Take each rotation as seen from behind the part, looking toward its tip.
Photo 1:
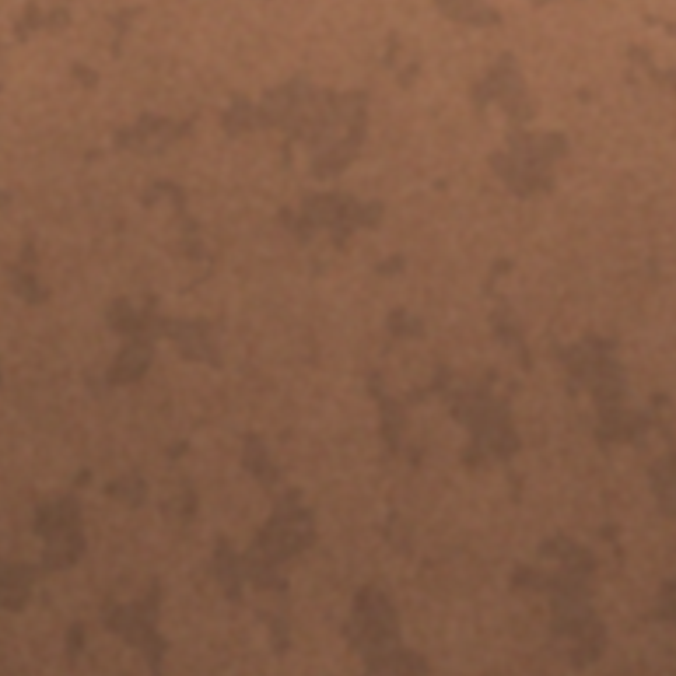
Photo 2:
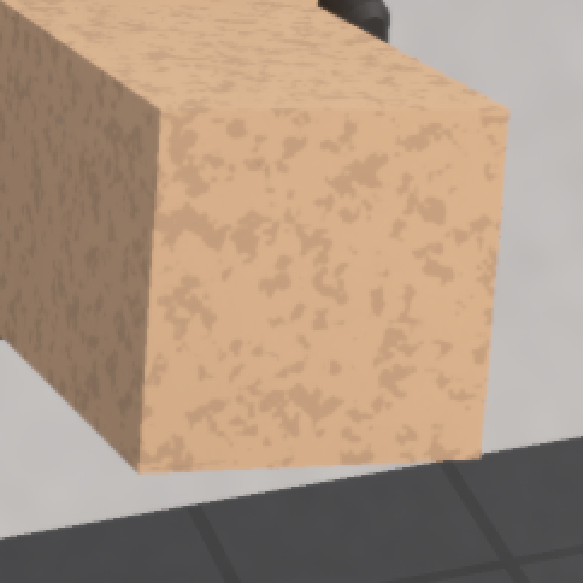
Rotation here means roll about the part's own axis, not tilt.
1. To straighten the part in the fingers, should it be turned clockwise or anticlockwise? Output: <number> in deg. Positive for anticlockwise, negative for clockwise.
-15
